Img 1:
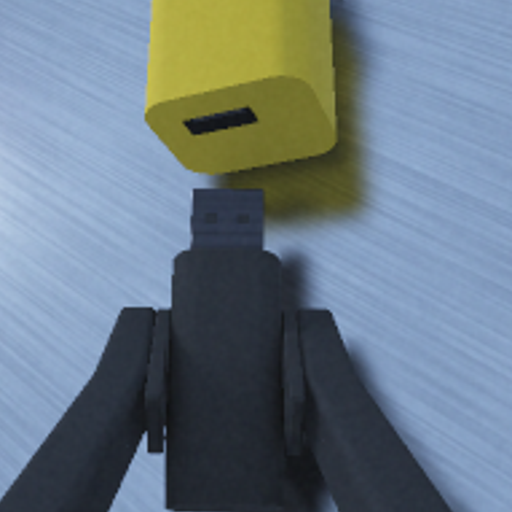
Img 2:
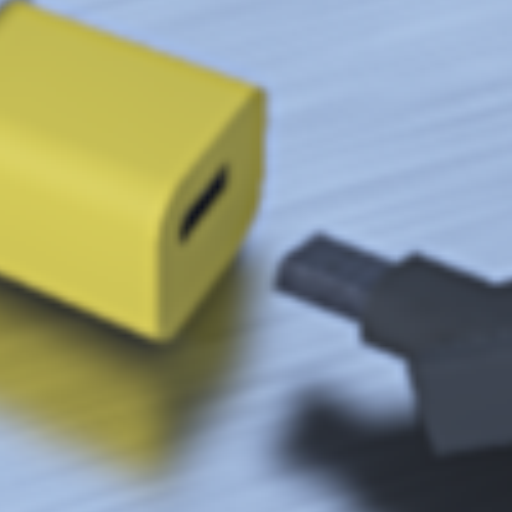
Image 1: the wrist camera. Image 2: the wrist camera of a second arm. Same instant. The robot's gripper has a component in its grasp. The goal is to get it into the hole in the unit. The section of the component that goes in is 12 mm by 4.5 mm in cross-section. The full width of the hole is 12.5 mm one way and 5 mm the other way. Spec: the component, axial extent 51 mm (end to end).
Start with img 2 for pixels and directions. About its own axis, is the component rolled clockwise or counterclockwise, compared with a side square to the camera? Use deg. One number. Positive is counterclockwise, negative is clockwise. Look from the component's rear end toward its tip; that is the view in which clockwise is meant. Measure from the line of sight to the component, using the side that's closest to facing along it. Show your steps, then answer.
Across its tip, its midline runs from (290, 276) to (298, 243)
Square to the camera, that would run from (287, 277) to (300, 242)
So it's rolled about 24° counterclockwise
Final answer: 24
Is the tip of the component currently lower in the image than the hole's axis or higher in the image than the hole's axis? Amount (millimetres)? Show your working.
Tip at (294, 259), hole at (204, 202)
Gap along the axis ≈ 12.3 mm
Pushed straight in, it lands at (203, 223)
Its miss has a component of 20.2 px down in the image
Scale that way ≈ 8.07 px/mm
Offset = 20.2 / 8.07 = 2.5 mm
Final answer: lower, 2.5 mm
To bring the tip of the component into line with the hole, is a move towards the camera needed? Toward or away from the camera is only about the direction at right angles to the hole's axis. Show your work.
Img 2: tip at (294, 259), hole at (204, 202)
Img 1: tip at (227, 194), hole at (220, 121)
Let g be the gap along the axis, d the offset away from img 2's camera, and s the offset downward in img 2
s ≈ 2.5 mm
In img 2 it looks 12.5 mm out along the axis: 0.95 g + 0.33 d = 12.5
In img 1 it looks 1.4 mm across the axis (right is positive): 0.92 d - 0.4 s = 1.4
Solving: g = 12.3 mm, d = 2.6 mm
Final answer: yes
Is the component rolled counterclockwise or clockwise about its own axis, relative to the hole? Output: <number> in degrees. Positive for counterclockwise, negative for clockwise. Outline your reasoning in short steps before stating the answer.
Across its tip, its midline runs from (290, 276) to (298, 243)
Matched to the hole, that would run from (293, 273) to (295, 246)
So it's rolled about 22° clockwise
Final answer: -22
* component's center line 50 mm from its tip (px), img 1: (224, 503)
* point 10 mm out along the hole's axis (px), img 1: (219, 172)
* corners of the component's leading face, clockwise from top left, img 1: (191, 187), (263, 188), (262, 201), (192, 200)
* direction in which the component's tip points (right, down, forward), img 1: [0.00, -0.90, 0.43]
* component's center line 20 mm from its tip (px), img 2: (449, 321)
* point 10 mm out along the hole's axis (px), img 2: (278, 231)
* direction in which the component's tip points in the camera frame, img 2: [-0.81, -0.28, 0.51]
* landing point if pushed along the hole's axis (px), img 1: (228, 132)
